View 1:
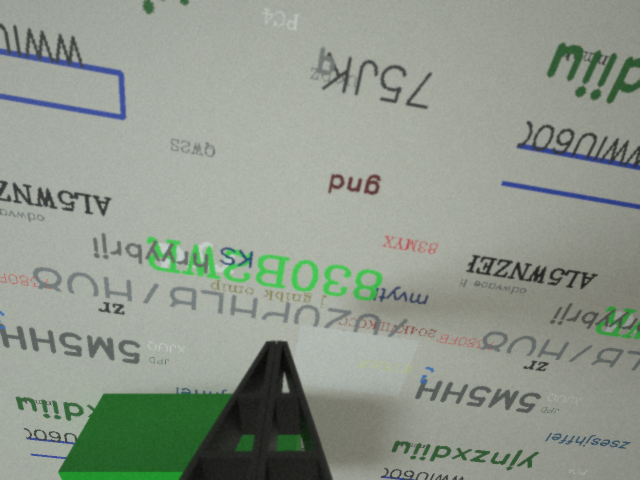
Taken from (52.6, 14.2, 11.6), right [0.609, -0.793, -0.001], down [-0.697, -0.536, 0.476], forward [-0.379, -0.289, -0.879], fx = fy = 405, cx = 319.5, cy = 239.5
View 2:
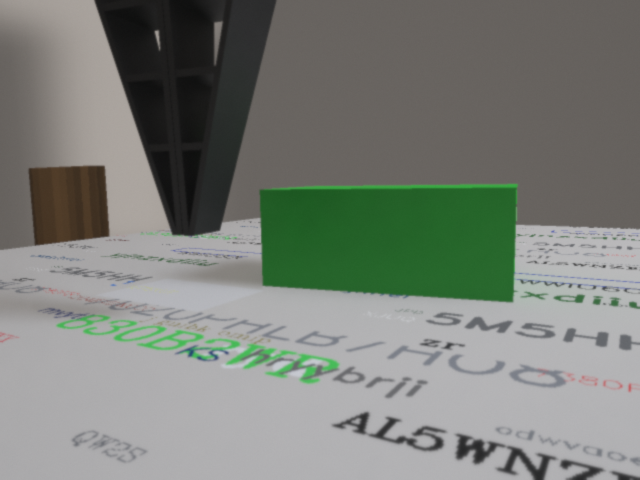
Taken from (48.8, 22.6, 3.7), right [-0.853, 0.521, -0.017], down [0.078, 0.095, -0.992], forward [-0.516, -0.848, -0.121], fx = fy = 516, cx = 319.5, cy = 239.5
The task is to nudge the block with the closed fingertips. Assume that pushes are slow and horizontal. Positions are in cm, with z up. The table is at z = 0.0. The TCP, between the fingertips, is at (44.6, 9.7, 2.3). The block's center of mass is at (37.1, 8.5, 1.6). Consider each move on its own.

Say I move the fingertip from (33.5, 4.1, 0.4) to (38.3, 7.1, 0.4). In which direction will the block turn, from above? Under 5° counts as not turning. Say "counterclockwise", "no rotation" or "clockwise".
counterclockwise

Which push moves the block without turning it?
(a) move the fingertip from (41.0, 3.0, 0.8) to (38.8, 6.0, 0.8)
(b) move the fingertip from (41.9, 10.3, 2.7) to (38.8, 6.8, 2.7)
(a)
